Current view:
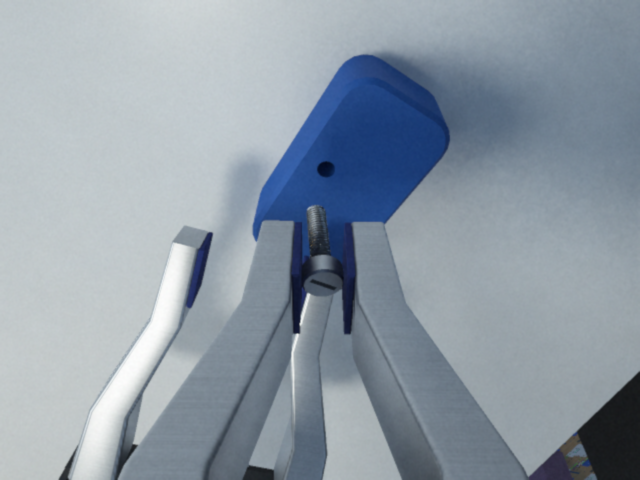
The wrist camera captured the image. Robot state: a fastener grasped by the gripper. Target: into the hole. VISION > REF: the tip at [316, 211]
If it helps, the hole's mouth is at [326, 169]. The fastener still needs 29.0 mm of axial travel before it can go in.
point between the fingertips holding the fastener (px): [322, 251]
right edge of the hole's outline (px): [335, 169]
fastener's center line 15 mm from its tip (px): [319, 247]
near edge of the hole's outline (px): [326, 161]
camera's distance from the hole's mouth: 17.8 cm
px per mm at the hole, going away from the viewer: 2.5
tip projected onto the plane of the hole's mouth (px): [318, 166]
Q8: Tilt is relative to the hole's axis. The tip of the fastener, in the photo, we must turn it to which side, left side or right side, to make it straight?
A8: right
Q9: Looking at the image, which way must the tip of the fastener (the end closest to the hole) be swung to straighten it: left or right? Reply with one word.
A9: right
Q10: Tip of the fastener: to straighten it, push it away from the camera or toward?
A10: Away
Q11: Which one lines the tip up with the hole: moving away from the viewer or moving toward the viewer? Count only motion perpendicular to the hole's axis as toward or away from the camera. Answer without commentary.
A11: away
